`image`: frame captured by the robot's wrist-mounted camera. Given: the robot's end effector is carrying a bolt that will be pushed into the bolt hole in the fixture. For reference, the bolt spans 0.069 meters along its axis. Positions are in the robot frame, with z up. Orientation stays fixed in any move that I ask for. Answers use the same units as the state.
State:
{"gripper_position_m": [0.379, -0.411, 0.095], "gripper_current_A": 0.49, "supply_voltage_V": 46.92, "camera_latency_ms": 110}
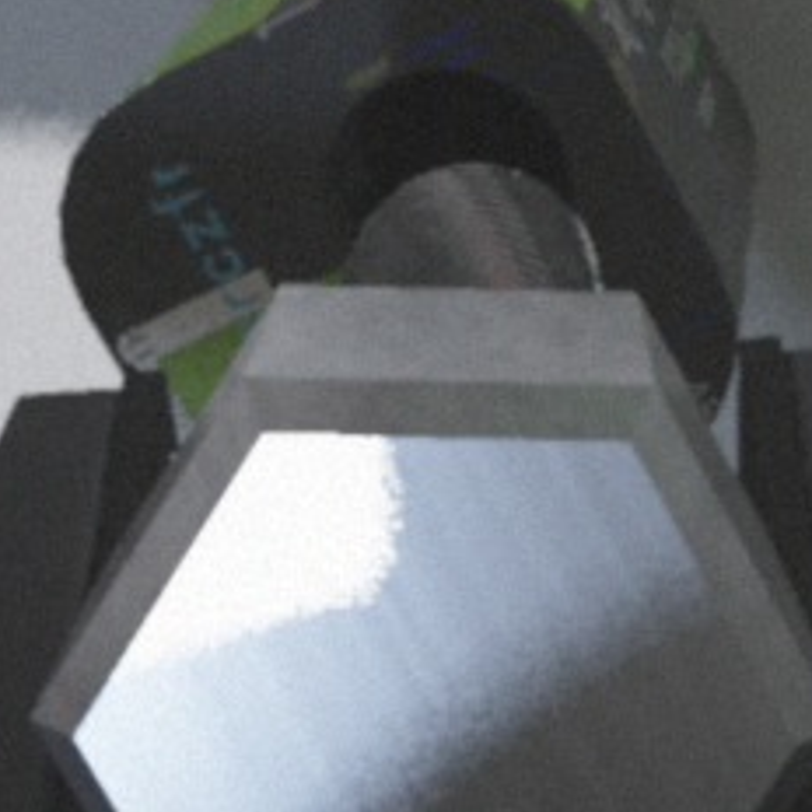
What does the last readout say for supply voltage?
46.92 V

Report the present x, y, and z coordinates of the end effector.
[0.379, -0.411, 0.095]

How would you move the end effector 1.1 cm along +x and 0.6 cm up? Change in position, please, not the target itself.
[0.011, 0.000, 0.006]
